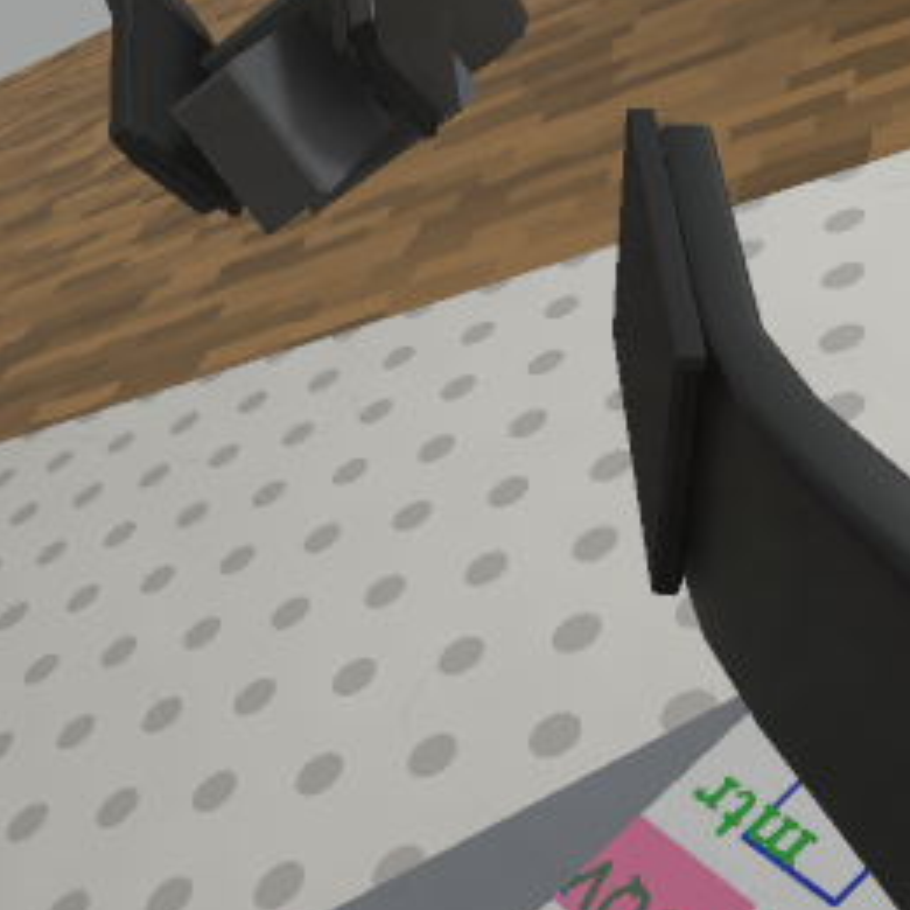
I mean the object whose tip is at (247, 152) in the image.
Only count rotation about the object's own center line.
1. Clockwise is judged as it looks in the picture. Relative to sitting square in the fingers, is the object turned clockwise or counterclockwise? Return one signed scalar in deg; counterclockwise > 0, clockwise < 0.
+13
